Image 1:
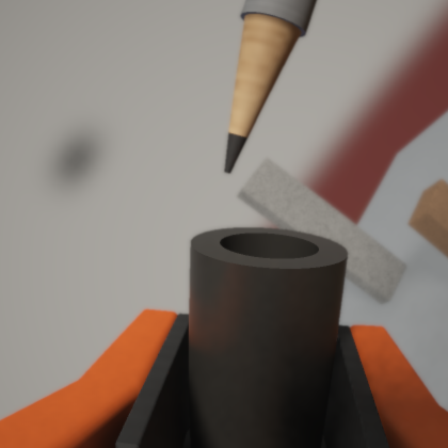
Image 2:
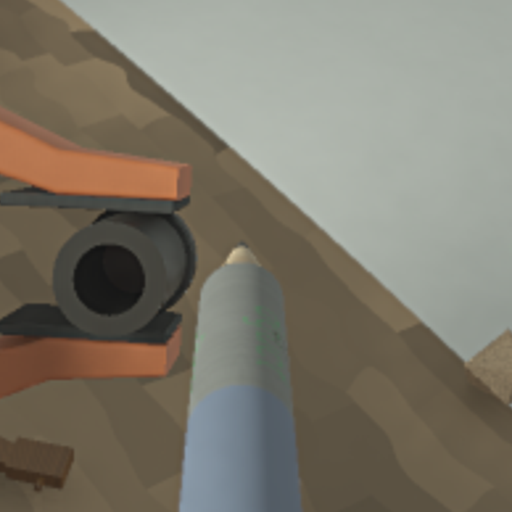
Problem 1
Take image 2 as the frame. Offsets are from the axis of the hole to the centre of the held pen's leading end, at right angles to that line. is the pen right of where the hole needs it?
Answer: yes
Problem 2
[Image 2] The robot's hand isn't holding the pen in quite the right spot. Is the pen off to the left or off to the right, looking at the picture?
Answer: It's off to the right.
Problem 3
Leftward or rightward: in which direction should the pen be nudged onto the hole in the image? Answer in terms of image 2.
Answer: Leftward
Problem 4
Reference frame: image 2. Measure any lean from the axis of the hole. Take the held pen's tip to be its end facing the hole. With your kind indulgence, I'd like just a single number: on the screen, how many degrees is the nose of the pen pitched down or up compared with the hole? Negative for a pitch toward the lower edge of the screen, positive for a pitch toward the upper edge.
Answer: +12°
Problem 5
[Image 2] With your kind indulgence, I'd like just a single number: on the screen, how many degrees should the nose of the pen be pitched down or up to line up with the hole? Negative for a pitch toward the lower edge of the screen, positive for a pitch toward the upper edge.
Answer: -12°
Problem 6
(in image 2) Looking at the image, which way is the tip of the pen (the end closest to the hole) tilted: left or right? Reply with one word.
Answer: left
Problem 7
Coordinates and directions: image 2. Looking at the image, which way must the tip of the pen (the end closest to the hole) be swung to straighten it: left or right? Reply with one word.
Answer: right
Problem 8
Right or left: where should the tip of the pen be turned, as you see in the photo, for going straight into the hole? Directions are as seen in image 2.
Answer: right
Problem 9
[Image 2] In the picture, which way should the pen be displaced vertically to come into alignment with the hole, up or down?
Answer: Down
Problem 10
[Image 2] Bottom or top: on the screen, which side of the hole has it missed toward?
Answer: top
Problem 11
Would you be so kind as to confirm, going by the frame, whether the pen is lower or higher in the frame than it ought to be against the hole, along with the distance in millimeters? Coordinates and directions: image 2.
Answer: Higher, 5 mm
